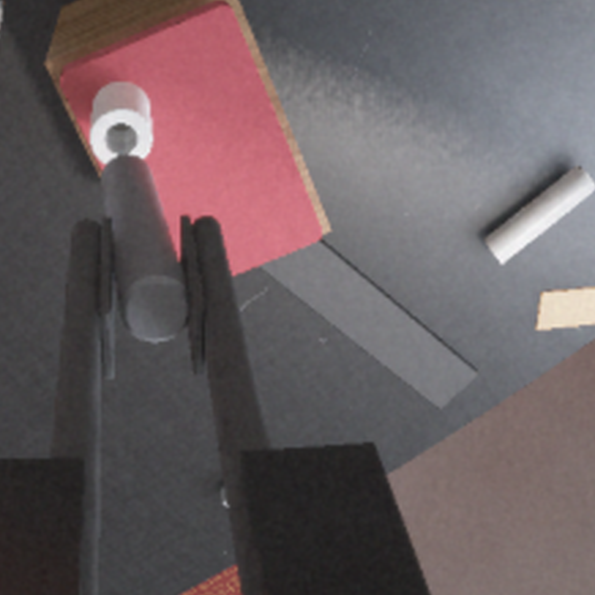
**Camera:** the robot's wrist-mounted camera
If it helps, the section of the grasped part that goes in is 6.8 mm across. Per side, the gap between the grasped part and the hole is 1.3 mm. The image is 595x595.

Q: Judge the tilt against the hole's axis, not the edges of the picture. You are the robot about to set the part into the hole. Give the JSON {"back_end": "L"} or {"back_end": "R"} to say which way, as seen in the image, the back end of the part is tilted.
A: {"back_end": "R"}
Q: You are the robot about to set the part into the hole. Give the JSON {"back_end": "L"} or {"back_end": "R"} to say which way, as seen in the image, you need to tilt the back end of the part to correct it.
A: {"back_end": "L"}
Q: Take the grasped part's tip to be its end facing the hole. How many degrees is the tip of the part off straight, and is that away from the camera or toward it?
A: 4.4°, away from the camera
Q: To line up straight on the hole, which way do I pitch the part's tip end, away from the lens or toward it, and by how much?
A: Toward the lens, 4.4°
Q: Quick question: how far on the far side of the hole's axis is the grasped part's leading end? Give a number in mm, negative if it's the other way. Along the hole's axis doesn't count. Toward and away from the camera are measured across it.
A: -6
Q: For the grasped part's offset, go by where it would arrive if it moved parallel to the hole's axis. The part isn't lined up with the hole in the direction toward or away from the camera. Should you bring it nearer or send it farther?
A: Farther
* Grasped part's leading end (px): [121, 152]
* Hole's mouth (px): [121, 139]
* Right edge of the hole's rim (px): [138, 139]
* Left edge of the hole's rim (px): [104, 139]
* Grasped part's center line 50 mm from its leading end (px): [136, 220]
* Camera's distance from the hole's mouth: 26.9 cm
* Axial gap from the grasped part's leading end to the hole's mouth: 26 mm
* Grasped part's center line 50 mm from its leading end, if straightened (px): [121, 239]
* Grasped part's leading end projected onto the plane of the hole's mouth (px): [121, 119]
